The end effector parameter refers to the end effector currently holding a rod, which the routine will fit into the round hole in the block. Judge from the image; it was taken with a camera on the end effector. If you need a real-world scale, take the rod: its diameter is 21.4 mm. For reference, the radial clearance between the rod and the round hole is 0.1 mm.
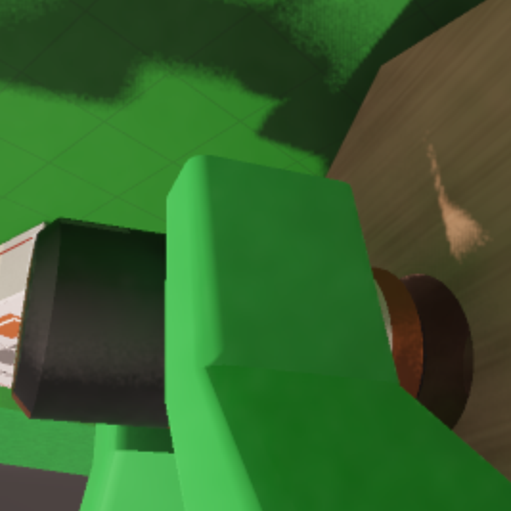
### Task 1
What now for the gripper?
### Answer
It's lined up and straight, so slide it straight in.
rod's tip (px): (380, 354)
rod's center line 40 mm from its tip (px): (61, 316)
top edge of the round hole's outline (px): (415, 273)
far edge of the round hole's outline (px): (363, 352)
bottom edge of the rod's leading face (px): (376, 425)
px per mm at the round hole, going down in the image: 8.0
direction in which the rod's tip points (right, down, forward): [0.95, 0.16, 0.26]
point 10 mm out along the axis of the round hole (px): (342, 349)

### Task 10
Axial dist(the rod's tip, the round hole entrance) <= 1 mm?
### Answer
no
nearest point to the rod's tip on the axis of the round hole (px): (380, 354)
